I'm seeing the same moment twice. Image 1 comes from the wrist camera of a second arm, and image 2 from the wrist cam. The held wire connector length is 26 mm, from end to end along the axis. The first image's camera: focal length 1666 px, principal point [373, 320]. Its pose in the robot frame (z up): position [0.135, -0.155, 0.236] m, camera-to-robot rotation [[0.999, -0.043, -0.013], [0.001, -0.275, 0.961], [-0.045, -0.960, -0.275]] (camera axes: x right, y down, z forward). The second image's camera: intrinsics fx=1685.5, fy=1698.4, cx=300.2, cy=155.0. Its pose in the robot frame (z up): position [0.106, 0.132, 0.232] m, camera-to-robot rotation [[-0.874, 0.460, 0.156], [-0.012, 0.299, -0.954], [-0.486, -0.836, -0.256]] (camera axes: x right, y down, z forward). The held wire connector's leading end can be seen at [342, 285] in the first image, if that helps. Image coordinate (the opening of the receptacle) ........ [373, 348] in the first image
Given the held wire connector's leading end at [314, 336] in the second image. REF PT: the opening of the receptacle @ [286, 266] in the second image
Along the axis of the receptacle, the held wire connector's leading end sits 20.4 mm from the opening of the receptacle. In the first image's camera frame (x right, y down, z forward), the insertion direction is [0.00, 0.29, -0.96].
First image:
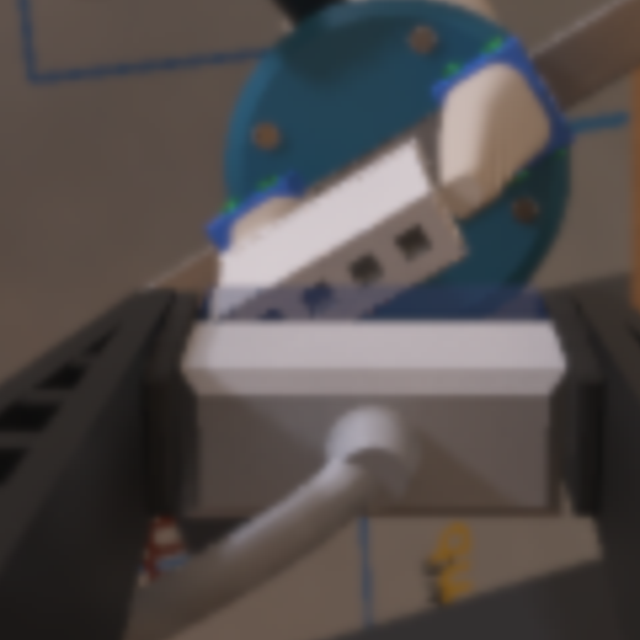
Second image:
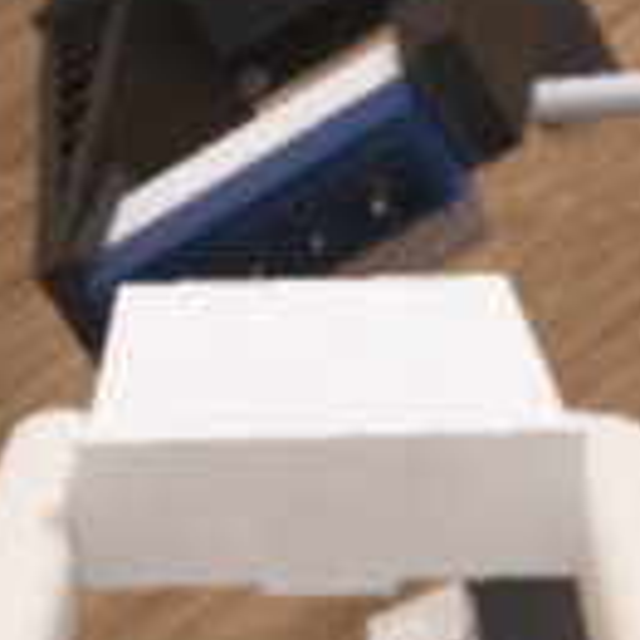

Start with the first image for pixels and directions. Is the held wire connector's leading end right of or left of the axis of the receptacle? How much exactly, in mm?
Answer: 3.4 mm left
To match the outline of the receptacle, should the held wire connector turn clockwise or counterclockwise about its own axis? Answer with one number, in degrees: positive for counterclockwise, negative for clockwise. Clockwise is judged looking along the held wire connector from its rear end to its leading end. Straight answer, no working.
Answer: 31
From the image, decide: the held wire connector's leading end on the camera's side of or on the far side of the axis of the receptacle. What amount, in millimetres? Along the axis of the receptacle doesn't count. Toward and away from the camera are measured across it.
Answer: 0.6 mm to the camera's side
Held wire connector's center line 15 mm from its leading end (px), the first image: [337, 251]
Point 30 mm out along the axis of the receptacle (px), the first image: [373, 268]
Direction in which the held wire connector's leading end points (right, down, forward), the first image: [0.05, 0.29, -0.96]
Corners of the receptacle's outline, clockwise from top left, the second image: [121, 304], [401, 141], [455, 228], [178, 387]
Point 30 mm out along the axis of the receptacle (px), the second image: [274, 426]
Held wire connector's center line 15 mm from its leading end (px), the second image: [322, 424]
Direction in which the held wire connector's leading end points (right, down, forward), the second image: [-0.03, -0.26, 0.96]
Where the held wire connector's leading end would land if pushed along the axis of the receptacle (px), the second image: [317, 239]
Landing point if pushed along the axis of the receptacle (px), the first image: [338, 341]
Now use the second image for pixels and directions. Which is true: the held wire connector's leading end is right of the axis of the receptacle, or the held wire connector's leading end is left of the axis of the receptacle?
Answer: Right
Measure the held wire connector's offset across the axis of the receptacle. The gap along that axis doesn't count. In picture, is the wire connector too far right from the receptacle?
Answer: Yes
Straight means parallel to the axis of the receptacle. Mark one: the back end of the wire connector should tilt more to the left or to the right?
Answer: left
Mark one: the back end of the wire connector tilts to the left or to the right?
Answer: right
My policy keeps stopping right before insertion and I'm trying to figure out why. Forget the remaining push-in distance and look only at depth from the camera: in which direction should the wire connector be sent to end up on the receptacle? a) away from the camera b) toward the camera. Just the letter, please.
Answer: a
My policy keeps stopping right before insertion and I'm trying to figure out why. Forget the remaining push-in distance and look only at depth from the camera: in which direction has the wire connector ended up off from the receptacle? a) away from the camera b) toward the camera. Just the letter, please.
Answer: b
